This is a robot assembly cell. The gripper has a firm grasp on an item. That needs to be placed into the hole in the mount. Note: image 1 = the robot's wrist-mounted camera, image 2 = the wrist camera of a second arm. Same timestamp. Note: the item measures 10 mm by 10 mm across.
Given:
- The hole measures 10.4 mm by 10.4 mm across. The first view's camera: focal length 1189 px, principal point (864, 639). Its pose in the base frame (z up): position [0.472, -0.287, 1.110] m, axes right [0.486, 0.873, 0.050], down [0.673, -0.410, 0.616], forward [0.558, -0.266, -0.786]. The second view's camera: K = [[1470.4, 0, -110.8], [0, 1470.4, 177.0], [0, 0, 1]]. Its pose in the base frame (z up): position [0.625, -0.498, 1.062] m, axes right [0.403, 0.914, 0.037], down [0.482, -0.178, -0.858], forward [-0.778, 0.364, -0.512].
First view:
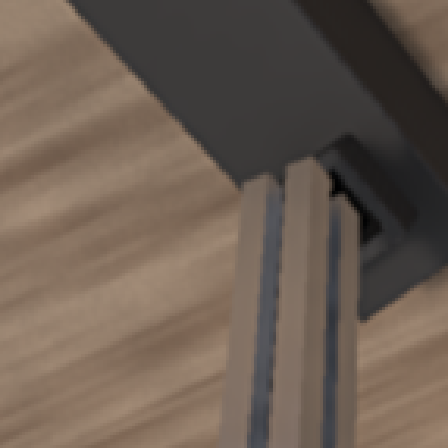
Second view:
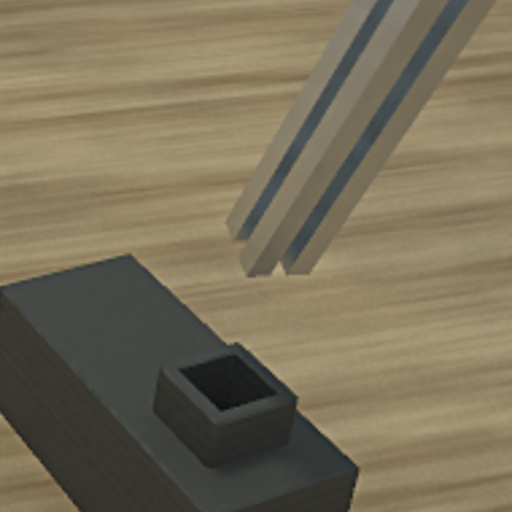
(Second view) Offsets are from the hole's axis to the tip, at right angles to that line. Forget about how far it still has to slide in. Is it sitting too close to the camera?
No
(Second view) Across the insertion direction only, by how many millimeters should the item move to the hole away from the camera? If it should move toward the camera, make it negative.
-9.2 mm
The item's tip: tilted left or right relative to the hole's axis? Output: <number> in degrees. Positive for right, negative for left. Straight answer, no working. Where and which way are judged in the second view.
-13.7
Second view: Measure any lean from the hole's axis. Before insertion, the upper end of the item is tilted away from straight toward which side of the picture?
Right
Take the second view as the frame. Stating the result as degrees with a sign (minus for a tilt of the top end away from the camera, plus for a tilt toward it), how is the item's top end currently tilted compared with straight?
+16.4°
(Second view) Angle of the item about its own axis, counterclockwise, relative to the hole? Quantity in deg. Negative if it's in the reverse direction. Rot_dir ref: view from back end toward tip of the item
-13.4
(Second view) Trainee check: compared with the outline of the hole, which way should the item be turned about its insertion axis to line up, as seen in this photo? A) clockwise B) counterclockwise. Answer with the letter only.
B
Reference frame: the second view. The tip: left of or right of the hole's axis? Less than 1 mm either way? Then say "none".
Right
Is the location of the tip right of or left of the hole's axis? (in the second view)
Right
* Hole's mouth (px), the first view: (333, 218)
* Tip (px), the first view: (302, 199)
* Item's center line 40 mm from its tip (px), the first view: (291, 416)
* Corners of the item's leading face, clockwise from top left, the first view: (243, 183), (312, 156), (359, 216), (293, 241)
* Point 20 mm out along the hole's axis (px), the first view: (289, 268)
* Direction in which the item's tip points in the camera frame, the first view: [-0.22, -0.82, 0.53]
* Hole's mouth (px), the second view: (228, 380)
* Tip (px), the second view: (266, 247)
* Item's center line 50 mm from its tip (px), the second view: (420, 3)
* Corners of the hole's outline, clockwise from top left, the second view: (179, 368), (235, 351), (279, 392), (221, 410)
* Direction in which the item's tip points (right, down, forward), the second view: [-0.17, 0.62, 0.76]
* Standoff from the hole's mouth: 18.2 mm
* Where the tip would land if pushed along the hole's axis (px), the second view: (246, 347)
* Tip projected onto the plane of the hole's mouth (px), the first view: (342, 159)
